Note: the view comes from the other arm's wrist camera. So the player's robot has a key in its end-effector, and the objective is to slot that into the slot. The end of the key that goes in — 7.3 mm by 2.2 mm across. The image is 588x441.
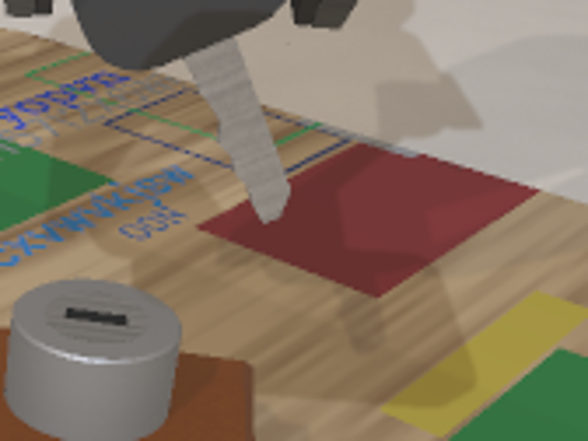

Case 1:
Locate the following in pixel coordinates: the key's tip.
(270, 218)

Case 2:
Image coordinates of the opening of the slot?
(96, 317)

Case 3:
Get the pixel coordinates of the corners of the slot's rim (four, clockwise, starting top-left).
(66, 307), (128, 316), (126, 326), (64, 318)

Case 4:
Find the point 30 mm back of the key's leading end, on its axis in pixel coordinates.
(193, 11)

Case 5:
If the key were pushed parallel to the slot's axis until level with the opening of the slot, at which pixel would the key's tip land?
(260, 266)

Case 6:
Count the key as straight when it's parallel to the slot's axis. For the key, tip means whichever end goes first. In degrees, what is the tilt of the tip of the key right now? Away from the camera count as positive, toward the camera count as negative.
-7.7°

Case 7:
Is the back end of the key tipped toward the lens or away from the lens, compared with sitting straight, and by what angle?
Away from the lens, 7.7°

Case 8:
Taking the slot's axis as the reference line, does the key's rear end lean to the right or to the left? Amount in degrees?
left, 28.4 degrees

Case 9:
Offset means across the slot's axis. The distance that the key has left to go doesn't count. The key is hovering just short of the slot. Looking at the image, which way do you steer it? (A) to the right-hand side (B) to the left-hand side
B

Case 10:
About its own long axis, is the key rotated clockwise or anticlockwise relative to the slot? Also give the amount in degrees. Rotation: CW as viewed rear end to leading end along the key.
Hard to tell from this view: probably between 14.0 degrees clockwise and 15.0 degrees anticlockwise. A closer look or another angle would help.

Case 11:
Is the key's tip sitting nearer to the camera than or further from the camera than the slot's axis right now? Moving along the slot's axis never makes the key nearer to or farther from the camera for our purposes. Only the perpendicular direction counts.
further
